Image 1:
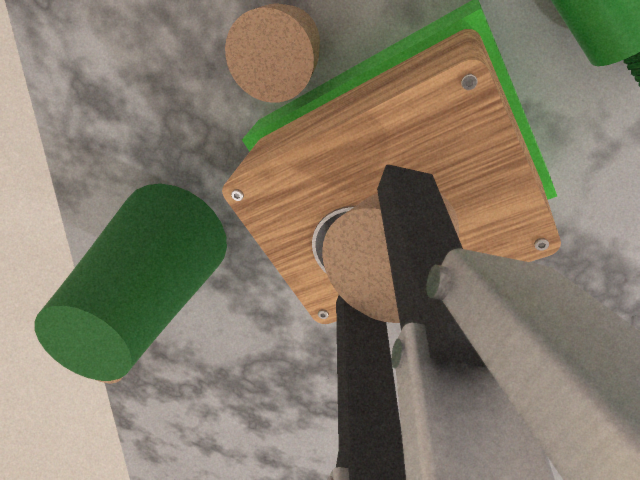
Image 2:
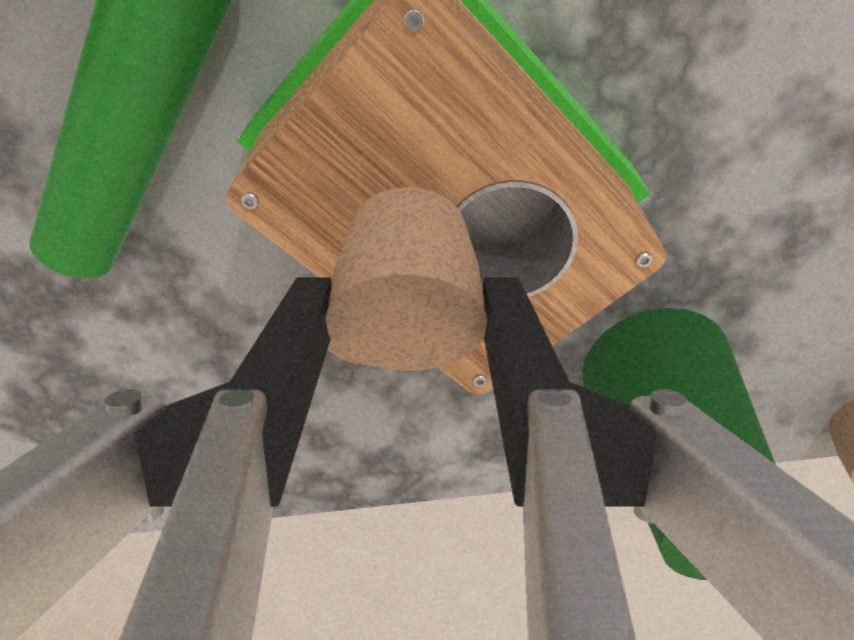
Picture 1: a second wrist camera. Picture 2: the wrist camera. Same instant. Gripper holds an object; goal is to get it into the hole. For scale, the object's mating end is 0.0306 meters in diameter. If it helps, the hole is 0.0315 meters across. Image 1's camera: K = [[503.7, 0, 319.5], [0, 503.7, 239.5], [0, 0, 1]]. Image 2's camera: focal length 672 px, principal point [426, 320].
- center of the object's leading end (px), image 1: [415, 223]
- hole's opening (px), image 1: [360, 250]
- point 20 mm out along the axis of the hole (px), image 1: [351, 286]
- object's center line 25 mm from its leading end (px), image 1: [382, 264]
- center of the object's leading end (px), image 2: [408, 229]
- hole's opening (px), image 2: [510, 244]
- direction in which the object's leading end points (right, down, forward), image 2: [0.00, -0.80, 0.60]
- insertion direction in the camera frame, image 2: [0.00, -0.58, 0.81]
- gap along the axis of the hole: 13.7 mm
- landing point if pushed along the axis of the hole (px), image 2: [410, 202]
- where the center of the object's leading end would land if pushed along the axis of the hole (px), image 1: [418, 200]

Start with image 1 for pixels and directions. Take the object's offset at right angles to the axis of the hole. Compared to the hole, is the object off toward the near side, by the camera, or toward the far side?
Toward the near side, 22.7 mm.

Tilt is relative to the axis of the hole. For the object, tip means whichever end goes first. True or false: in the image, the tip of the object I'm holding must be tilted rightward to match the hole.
False

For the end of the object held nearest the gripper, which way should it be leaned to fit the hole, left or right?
right

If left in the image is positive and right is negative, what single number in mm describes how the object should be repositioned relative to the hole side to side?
+15.6 mm

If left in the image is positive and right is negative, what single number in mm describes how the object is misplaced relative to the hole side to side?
-15.6 mm

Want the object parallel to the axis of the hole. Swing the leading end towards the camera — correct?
yes

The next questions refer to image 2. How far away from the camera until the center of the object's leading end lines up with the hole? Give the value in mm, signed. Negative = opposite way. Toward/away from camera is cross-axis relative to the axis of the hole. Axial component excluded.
14.2

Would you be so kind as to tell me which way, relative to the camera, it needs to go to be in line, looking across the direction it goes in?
Away from the camera
